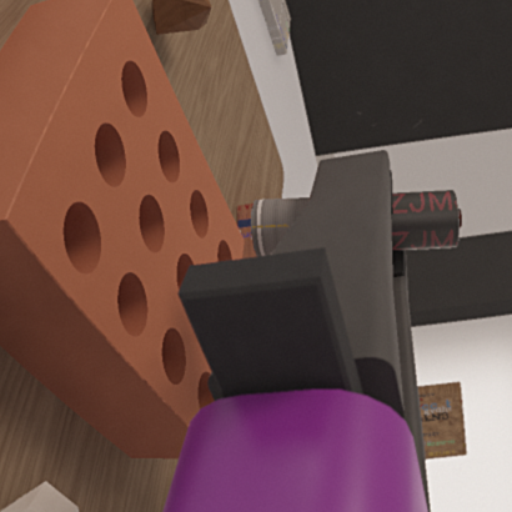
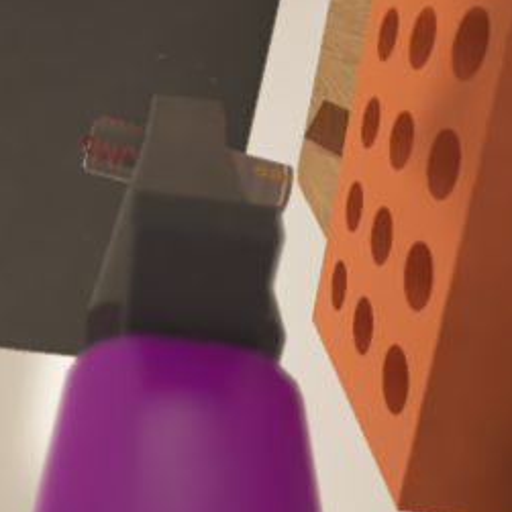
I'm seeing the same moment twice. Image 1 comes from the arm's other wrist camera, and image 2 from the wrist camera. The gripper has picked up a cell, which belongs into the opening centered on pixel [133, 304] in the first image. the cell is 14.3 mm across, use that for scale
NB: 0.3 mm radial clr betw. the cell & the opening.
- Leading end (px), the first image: (255, 228)
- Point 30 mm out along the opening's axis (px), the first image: (256, 292)
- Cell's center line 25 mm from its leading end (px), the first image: (355, 223)
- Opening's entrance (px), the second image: (417, 275)
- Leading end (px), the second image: (284, 193)
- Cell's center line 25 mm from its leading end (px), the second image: (187, 167)
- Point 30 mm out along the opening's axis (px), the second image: (277, 257)
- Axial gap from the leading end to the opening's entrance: 25.3 mm
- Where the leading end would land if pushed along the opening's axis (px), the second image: (386, 206)
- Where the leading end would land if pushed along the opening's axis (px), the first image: (164, 239)
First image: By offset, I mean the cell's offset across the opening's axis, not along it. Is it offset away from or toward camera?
Away
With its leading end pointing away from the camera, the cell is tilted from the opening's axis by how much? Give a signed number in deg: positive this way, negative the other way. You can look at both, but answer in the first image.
-6
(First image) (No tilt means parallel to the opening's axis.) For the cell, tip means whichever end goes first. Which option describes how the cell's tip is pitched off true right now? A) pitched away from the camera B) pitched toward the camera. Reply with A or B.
B
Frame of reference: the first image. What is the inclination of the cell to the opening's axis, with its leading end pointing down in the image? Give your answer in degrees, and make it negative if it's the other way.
-4
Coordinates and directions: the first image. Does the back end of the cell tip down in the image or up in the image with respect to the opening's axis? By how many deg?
4° down
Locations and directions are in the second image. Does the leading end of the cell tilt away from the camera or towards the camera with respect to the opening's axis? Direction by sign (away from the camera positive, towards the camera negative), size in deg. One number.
2
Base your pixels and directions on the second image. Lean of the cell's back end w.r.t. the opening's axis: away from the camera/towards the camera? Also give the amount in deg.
2° towards
